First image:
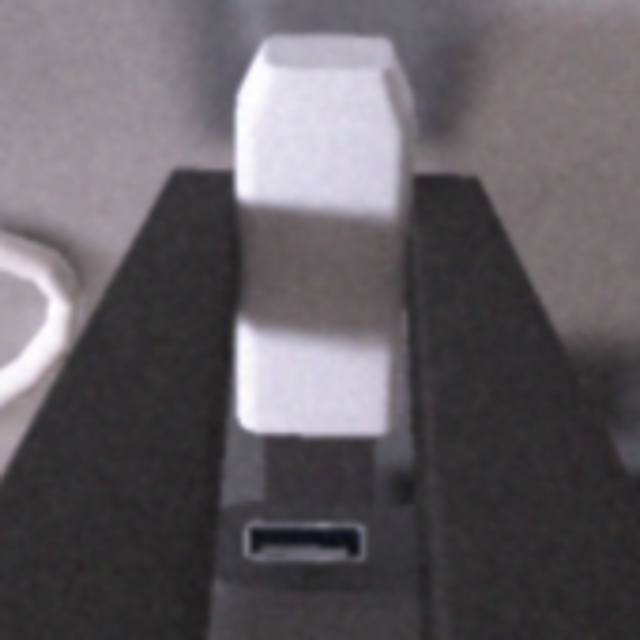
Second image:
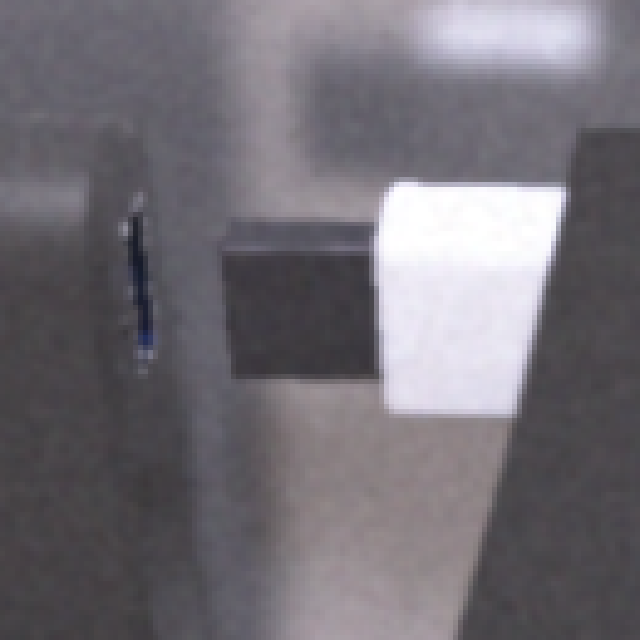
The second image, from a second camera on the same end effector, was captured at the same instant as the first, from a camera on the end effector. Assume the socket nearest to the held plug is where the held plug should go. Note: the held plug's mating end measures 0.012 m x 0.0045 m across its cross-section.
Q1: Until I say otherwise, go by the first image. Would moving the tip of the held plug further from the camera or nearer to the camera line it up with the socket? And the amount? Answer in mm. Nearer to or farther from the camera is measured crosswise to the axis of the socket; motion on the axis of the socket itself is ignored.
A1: Nearer, 0.8 mm

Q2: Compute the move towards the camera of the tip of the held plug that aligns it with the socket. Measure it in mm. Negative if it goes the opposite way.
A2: 0.8

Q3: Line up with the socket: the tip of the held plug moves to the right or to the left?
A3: Left

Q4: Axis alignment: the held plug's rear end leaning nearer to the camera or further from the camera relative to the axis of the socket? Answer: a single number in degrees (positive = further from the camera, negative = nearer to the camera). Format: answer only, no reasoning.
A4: 1
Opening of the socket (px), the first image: (304, 541)
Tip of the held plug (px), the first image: (318, 493)
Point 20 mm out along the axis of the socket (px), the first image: (308, 402)
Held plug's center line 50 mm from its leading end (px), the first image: (326, 89)
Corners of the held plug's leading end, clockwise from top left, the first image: (264, 478), (372, 481), (372, 508), (262, 505)
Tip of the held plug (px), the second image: (230, 298)
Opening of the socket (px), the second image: (140, 285)
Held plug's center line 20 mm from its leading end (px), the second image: (492, 305)
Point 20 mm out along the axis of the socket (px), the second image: (403, 295)
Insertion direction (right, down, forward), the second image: [-1.00, -0.04, 0.02]
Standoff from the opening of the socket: 6.6 mm
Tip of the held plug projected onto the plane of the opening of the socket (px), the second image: (144, 295)
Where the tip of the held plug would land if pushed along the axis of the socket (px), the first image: (316, 537)

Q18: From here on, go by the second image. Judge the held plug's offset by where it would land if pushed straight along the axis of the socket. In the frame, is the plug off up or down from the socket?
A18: down

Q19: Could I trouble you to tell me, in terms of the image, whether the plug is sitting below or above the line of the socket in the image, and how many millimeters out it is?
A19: Below, 0.7 mm
